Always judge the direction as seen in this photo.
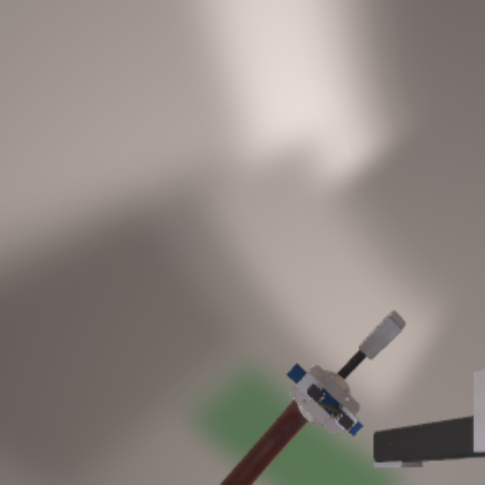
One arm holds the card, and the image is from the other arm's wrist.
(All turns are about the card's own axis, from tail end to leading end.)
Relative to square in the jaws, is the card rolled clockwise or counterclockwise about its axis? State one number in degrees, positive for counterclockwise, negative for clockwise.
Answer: 21
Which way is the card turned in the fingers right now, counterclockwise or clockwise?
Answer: counterclockwise
